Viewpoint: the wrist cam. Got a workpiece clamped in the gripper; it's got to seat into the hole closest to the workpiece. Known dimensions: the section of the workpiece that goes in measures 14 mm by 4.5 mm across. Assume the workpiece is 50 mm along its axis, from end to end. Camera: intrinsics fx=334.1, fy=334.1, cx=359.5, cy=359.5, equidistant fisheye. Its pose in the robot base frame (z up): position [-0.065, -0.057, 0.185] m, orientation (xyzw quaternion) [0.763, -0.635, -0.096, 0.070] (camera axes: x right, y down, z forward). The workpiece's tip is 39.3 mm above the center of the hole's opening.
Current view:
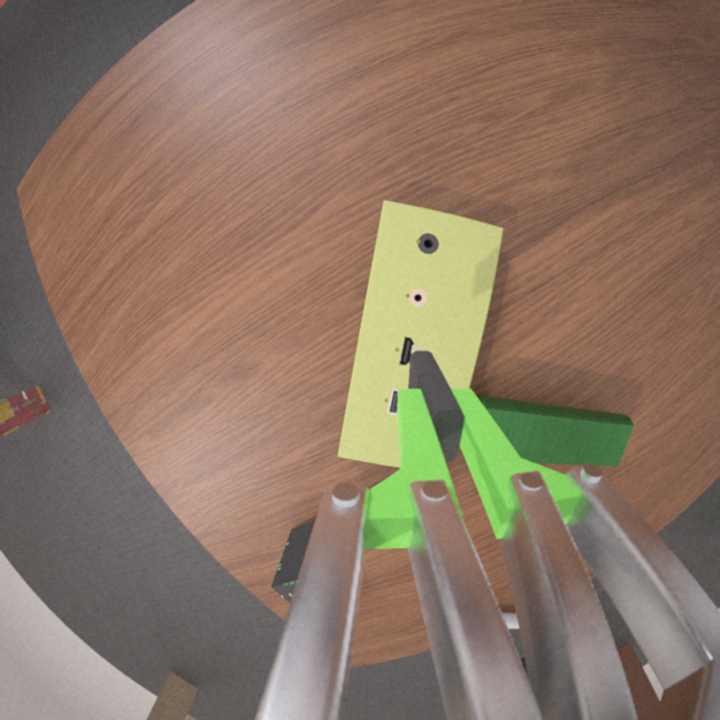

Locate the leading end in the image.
[416, 362]

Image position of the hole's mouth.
[406, 351]

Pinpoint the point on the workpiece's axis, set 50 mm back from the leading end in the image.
[445, 437]

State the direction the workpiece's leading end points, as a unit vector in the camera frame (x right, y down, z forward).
[0.00, -0.38, 0.93]

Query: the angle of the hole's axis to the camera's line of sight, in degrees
13°

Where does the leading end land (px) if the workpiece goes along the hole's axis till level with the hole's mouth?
[408, 343]

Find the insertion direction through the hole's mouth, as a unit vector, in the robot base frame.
[0.00, 0.00, -1.00]

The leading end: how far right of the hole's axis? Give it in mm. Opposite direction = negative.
0.5

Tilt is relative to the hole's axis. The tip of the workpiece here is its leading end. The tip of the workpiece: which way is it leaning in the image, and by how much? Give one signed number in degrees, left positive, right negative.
3°

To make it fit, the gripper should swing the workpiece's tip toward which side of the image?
Right

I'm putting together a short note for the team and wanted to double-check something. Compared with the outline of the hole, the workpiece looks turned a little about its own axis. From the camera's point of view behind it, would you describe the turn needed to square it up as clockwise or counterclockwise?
Clockwise

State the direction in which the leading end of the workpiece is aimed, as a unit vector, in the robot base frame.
[0.14, 0.08, -0.99]

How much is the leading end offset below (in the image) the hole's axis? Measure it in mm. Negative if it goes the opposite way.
-4.0

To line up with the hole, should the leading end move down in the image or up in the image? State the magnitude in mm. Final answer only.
down, 4.0 mm

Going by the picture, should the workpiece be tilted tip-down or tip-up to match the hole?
tip-down
